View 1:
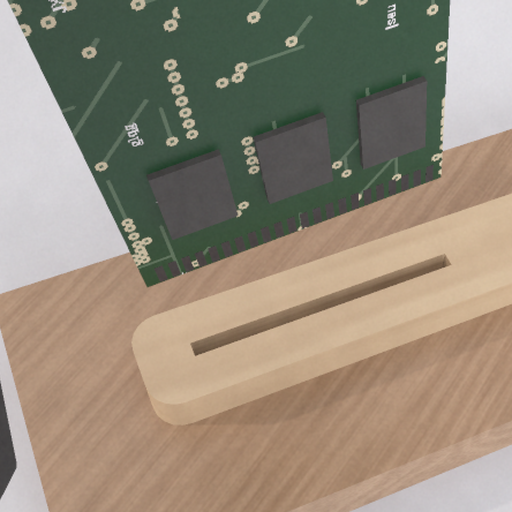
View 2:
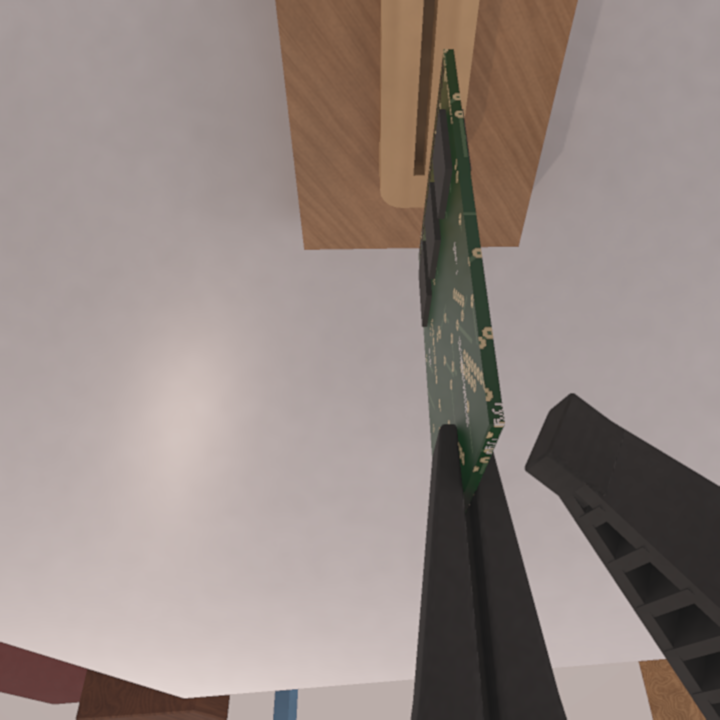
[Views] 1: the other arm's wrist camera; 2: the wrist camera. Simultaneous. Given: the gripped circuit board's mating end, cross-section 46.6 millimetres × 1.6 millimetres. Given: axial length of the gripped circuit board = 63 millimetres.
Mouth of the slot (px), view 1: (324, 302)
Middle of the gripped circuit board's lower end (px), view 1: (295, 227)
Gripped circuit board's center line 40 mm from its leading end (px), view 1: (256, 17)
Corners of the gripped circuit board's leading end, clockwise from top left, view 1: (147, 278), (434, 171), (438, 179), (150, 287)
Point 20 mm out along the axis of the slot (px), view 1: (325, 232)
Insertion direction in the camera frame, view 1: [-0.01, 0.54, 0.84]
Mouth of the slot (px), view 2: (425, 75)
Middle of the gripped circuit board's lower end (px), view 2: (433, 169)
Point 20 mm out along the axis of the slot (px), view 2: (433, 133)
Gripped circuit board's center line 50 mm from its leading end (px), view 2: (455, 414)
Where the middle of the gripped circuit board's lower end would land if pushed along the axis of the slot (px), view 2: (424, 98)
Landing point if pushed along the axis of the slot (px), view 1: (298, 312)

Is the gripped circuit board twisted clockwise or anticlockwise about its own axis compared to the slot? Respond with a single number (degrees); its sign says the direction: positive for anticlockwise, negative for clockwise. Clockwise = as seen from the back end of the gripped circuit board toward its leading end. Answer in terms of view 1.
-1

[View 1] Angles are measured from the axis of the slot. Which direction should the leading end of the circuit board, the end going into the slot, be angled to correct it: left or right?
left

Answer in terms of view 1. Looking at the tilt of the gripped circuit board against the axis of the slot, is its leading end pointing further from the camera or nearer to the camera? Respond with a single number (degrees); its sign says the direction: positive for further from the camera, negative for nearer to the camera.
2

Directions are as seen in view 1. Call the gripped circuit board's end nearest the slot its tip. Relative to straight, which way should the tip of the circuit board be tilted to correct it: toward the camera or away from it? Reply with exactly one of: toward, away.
toward

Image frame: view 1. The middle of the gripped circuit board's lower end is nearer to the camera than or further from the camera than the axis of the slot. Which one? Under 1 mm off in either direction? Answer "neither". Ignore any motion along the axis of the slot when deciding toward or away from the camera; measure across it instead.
Nearer

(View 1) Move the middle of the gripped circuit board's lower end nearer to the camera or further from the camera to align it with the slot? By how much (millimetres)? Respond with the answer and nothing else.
Further, 1.9 mm
